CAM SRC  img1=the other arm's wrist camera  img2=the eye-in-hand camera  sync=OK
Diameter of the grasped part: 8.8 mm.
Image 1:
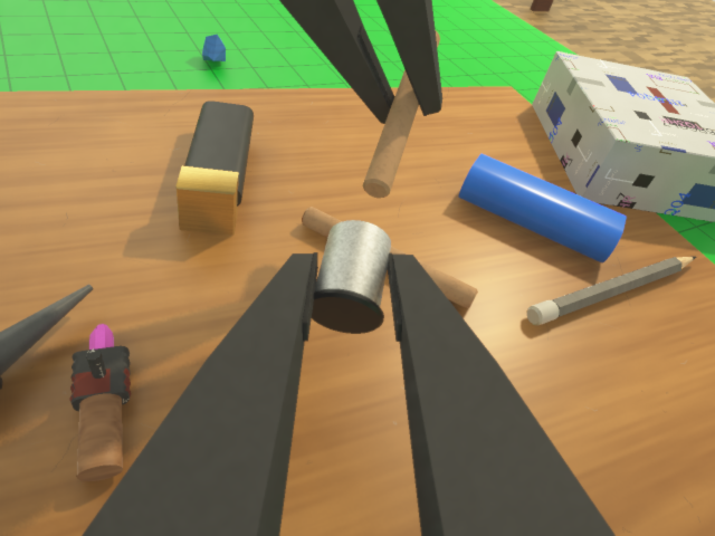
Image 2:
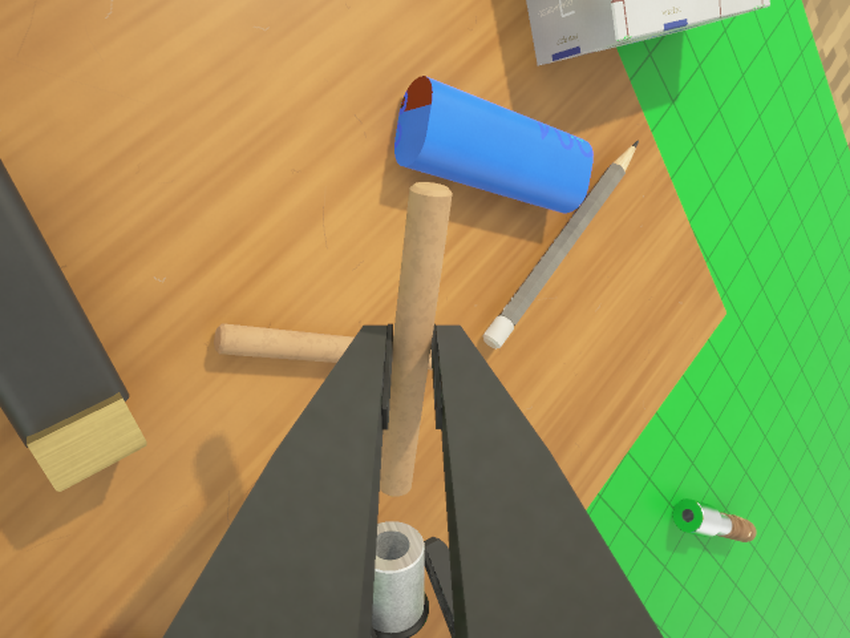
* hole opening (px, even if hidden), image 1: [360, 239]
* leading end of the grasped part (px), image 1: [375, 190]
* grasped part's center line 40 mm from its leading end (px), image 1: [405, 103]
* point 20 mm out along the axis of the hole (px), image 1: [371, 187]
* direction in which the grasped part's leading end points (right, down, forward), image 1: [-0.28, 0.83, -0.49]
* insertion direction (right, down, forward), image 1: [-0.18, 0.83, -0.54]
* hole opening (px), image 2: [390, 545]
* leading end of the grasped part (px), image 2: [394, 487]
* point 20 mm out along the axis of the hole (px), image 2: [389, 486]
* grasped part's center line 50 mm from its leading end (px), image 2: [416, 310]
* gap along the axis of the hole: 19.2 mm
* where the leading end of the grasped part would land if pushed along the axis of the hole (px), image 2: [395, 542]
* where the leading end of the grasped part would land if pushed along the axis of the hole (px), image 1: [365, 240]
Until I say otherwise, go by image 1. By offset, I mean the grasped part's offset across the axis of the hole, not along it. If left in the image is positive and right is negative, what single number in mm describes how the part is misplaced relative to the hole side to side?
-1.4 mm
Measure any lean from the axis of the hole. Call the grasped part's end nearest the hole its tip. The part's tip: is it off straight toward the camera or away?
Away, by 3°.
